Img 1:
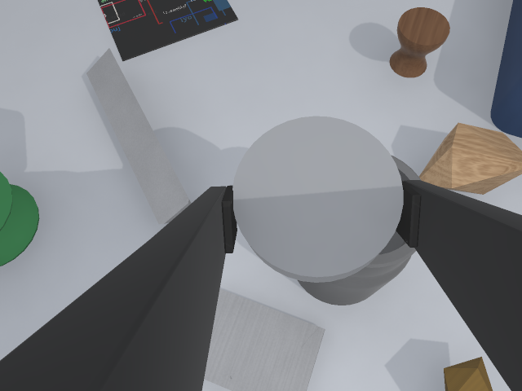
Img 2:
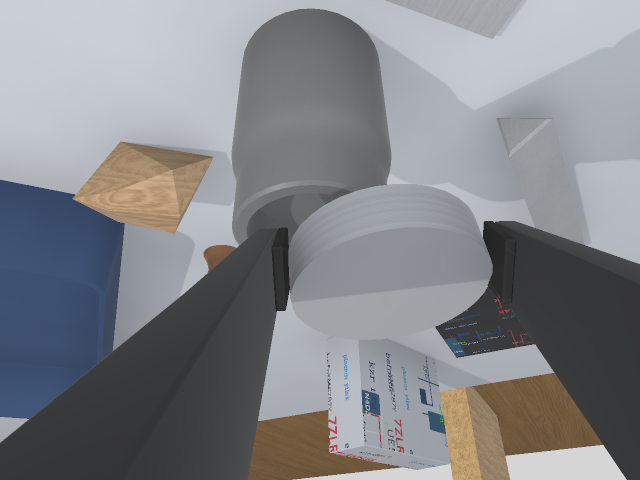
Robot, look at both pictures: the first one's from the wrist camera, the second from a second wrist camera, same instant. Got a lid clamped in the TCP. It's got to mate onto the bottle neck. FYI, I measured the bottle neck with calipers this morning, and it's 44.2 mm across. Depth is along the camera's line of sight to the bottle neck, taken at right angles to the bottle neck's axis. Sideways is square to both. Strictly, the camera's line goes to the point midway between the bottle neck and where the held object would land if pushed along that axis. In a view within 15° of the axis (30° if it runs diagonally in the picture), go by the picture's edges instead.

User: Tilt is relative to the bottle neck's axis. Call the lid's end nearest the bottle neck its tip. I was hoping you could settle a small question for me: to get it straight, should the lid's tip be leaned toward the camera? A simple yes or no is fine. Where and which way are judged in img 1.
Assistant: Yes
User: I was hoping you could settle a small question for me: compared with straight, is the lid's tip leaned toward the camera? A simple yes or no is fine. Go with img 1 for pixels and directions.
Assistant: No
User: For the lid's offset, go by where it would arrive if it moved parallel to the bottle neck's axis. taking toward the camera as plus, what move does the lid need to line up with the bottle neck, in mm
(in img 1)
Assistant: -10 mm
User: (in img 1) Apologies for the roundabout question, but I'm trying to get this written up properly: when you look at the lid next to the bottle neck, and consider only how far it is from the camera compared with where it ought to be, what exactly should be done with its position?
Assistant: Move it farther from the camera
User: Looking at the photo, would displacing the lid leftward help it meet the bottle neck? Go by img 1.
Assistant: No
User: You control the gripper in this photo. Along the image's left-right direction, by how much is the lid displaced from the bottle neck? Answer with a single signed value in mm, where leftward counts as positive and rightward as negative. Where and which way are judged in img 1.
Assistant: +16 mm
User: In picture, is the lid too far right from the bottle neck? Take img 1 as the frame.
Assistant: No
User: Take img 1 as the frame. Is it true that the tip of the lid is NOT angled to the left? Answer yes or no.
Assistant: yes
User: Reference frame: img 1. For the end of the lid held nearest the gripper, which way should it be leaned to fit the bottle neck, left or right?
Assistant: right
